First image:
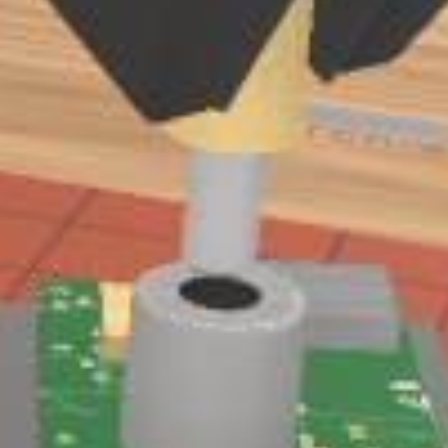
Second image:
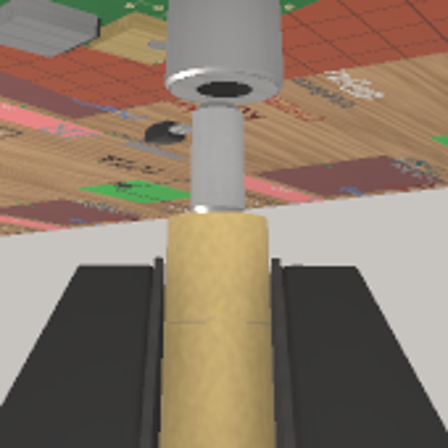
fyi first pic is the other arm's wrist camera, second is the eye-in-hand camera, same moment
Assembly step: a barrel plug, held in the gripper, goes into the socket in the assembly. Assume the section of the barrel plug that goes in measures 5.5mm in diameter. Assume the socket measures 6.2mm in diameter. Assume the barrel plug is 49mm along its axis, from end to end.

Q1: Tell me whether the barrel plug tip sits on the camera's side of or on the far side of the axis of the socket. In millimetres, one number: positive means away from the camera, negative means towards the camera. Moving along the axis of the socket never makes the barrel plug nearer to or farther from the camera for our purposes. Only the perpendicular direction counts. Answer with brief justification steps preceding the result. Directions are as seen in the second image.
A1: The second image: leading end at (217, 106), socket at (224, 89)
The first image: leading end at (217, 268), socket at (220, 293)
Let g be the gap along the axis, d the offset away from the second image's camera, and s the offset to the right in the second image
s ≈ -0.7 mm
In the second image it looks 1.7 mm out along the axis: 0.96 g + 0.28 d = 1.7
In the first image it looks -0.4 mm across the axis (right is positive): -0.74 d - 0.67 s = -0.4
Solving: g = 1.4 mm, d = 1.2 mm
=> 1.2
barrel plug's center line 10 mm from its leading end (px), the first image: (229, 141)
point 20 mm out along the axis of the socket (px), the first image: (245, 36)
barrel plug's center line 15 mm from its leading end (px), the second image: (217, 266)
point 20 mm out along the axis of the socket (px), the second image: (225, 309)
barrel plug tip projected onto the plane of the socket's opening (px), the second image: (217, 92)
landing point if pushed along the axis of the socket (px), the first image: (215, 285)
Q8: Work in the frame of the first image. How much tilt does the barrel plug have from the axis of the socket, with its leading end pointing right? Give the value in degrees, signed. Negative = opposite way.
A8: 0
